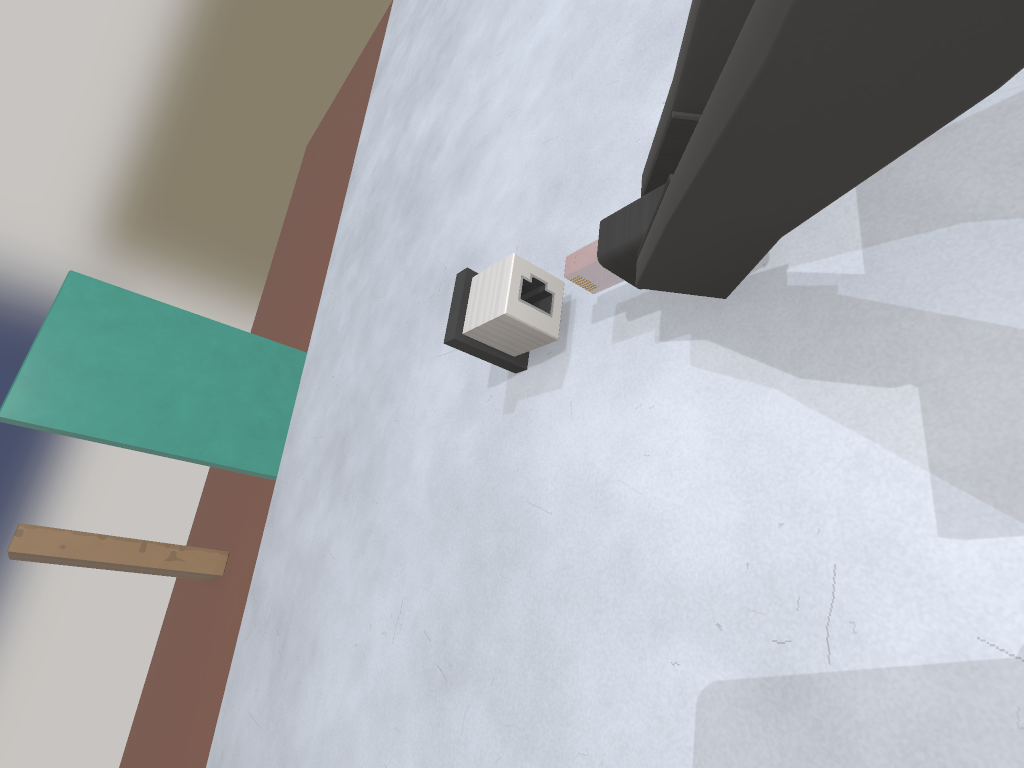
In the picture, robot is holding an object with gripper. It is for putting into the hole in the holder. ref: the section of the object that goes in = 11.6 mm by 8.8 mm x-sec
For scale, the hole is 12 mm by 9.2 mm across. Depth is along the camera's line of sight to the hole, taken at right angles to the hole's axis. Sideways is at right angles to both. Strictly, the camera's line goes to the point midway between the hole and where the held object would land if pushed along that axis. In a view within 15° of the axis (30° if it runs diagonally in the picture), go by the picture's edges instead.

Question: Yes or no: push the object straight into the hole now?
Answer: Yes. It's lined up and straight, so slide it straight in.
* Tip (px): (579, 275)
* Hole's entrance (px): (536, 296)
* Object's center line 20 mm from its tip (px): (636, 248)
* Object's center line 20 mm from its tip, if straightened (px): (636, 248)
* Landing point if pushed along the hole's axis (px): (536, 296)
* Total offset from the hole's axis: 0.0 mm
